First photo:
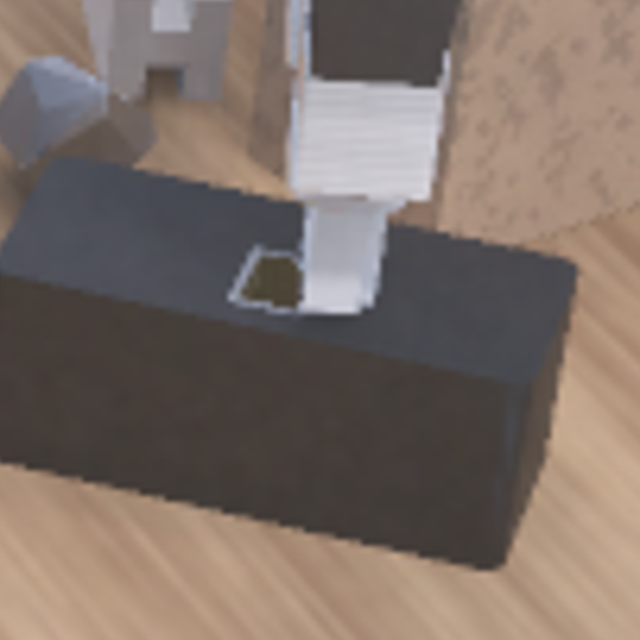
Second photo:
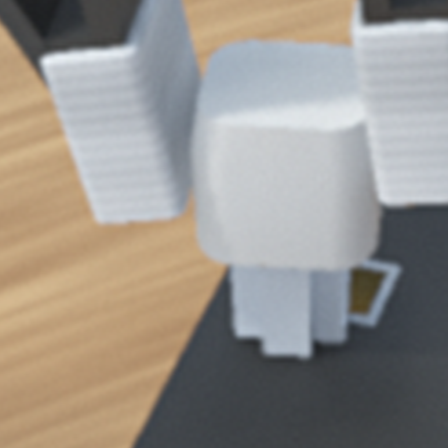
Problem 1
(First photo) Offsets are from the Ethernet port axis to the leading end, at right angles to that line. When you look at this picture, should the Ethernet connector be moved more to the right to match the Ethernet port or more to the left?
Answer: left

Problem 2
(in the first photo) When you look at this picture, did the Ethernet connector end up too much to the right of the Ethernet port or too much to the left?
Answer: right

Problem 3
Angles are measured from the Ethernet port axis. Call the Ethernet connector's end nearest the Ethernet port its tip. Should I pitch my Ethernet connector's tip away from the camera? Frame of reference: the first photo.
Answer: Yes.

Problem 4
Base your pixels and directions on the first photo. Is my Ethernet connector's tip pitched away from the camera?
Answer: No.

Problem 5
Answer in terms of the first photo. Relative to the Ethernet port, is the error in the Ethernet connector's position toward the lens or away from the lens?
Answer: Toward the lens

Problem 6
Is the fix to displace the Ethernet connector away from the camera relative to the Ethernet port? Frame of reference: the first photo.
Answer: Yes

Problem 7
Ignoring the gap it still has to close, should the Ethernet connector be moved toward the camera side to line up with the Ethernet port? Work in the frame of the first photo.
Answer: No

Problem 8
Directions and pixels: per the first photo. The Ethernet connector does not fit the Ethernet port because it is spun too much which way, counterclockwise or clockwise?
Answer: counterclockwise
